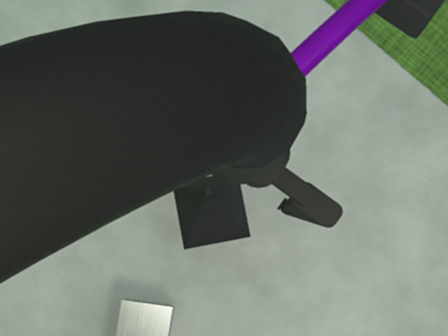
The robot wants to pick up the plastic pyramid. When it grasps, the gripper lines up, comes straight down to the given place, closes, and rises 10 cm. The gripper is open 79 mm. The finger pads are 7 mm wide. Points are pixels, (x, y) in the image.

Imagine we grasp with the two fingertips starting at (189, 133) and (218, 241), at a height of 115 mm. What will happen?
It's held firmly, and lifts cleanly.
